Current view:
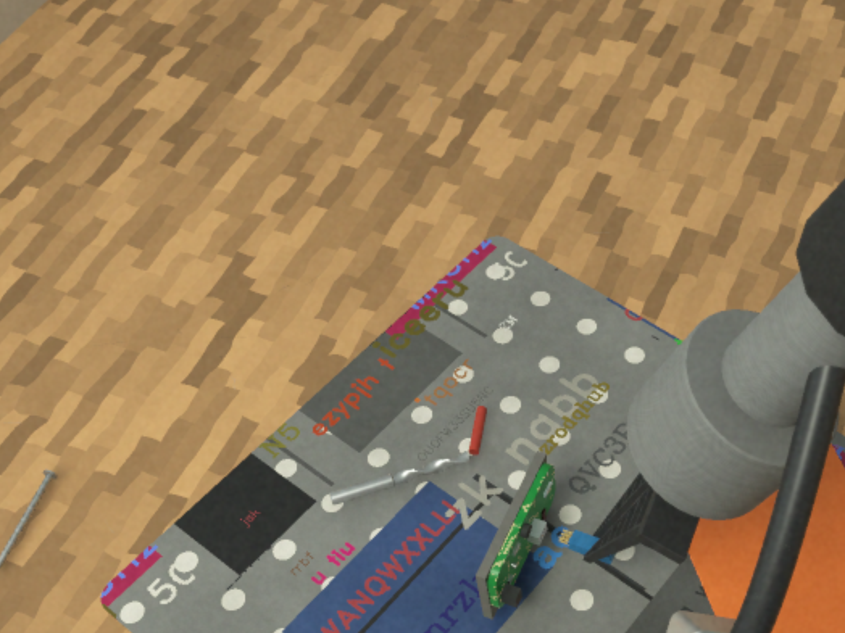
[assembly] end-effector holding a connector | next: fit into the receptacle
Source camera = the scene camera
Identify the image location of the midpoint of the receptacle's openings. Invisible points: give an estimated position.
(543, 533)

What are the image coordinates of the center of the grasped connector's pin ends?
(561, 535)

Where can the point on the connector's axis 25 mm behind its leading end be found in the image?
(605, 551)

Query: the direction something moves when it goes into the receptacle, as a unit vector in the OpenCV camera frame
[-0.94, -0.29, 0.20]

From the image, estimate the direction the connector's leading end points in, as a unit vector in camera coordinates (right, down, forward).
[-0.91, -0.29, 0.29]

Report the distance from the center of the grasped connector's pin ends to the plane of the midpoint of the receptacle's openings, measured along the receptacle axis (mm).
9.9 mm

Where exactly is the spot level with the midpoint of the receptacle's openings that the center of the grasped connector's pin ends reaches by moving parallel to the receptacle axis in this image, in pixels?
(543, 529)

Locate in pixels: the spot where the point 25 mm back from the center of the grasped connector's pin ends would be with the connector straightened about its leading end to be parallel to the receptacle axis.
(606, 551)

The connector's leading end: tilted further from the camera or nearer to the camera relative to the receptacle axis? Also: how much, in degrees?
Can't tell exactly from this view: probably between 2.0° nearer and 28.0° further. I'd look again from closer, or from another side.

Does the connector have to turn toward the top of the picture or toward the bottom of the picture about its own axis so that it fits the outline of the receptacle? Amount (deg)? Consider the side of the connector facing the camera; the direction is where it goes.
Unclear from this view: probably between 35.0° up and 30.0° down. A closer look or another angle would help.

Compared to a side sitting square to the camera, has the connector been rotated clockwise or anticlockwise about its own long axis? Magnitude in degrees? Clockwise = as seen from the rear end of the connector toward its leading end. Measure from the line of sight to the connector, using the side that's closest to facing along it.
Unclear from this view: probably between 53.0° clockwise and 12.0° anticlockwise. A closer look or another angle would help.

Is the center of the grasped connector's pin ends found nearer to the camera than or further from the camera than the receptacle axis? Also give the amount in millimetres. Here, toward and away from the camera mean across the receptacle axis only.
Unclear from this view: probably between 9.0 mm nearer and 7.0 mm further. I'd look again from closer, or from another side.
